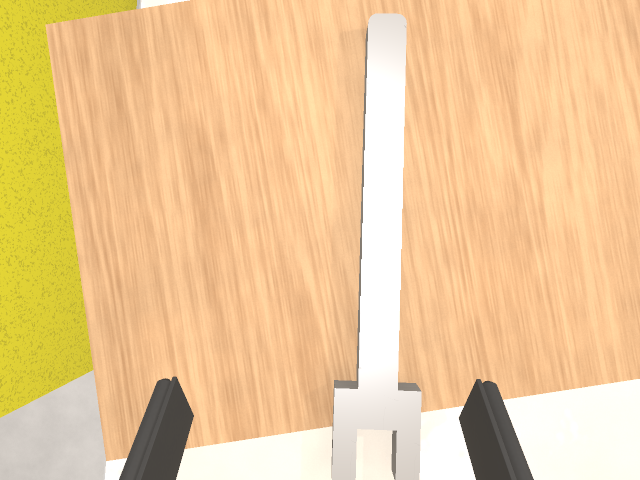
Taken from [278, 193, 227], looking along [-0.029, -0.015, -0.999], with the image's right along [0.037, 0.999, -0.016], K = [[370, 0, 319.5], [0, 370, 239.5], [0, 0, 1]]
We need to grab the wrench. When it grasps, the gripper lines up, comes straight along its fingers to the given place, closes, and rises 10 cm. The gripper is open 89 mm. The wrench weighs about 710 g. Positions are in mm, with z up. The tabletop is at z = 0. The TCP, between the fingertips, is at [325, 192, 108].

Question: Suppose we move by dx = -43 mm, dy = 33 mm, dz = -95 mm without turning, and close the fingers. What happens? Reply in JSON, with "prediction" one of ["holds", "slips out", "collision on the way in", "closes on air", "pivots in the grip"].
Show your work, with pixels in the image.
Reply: Open fingertips: [303, 255] and [458, 255]
Their height above the table: 13 mm
Way in: clear.
The fingers overlap it by 10 mm from their tips.
Width at the pads: 22 mm
Once gripped, the pads press on it head-on.
Weight: about 710 g
Center of mass: [379, 265]
The pads can hold that.
Answer: {"prediction": "holds"}

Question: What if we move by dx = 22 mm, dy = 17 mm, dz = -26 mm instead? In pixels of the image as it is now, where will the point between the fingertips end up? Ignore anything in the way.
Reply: [370, 426]

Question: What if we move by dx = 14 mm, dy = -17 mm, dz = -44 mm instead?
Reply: [287, 390]

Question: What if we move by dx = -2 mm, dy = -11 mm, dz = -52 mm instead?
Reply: [302, 348]

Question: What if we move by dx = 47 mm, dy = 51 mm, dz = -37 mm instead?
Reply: [453, 474]
